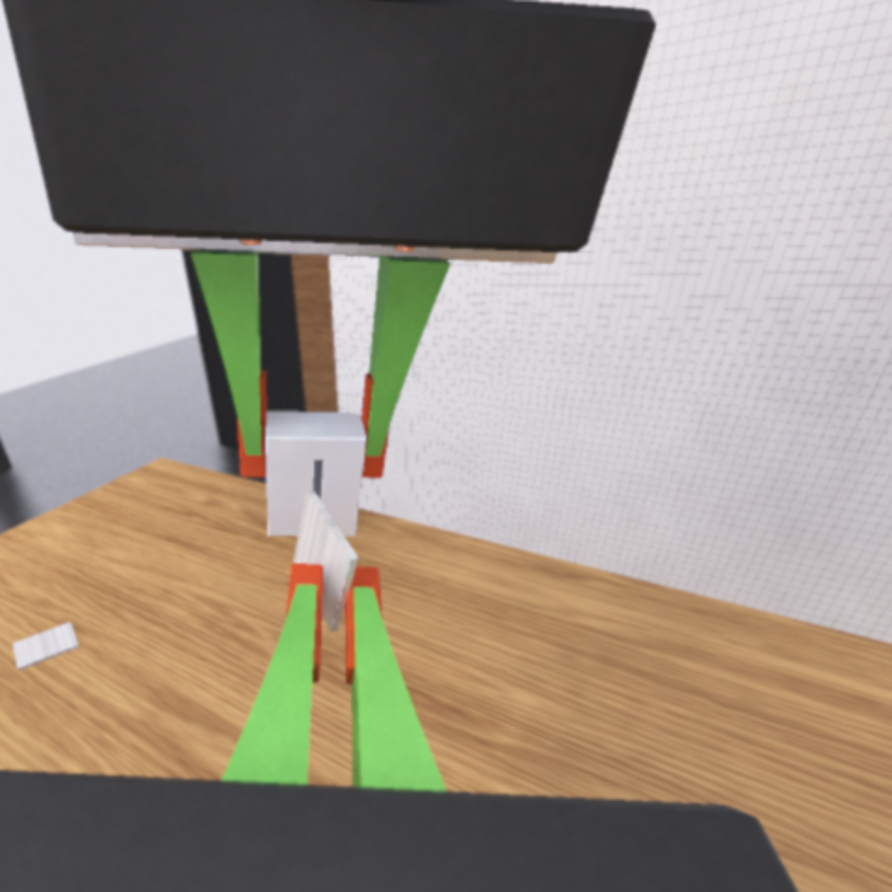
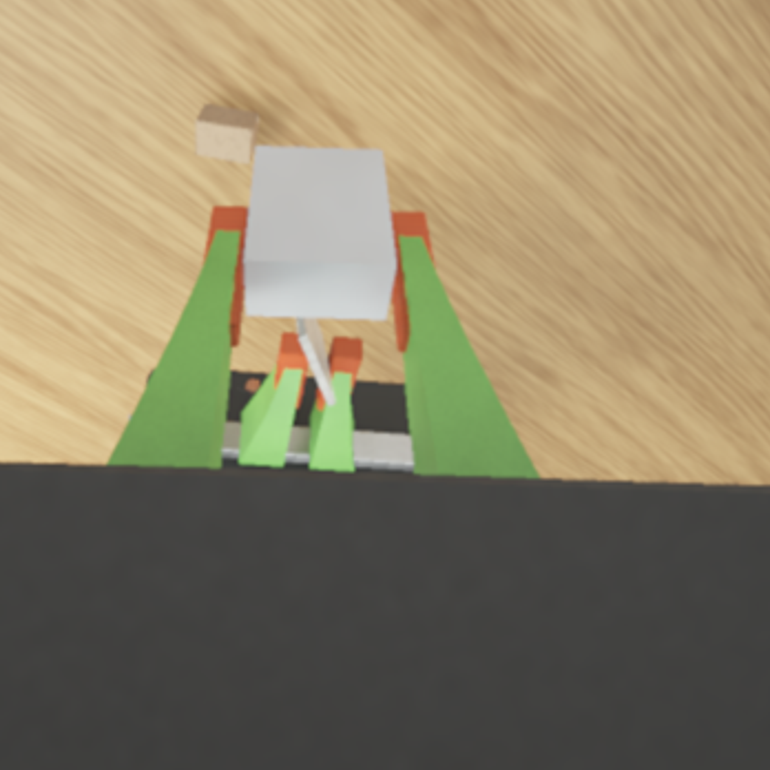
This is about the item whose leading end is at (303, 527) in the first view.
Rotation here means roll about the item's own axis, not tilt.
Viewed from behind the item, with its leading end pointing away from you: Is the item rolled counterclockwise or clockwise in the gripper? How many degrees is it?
8° clockwise
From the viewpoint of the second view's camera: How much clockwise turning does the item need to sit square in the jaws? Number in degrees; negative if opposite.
8
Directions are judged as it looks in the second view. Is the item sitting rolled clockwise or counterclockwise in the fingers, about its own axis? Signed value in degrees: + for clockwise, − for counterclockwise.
-8
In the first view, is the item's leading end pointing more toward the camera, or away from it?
away
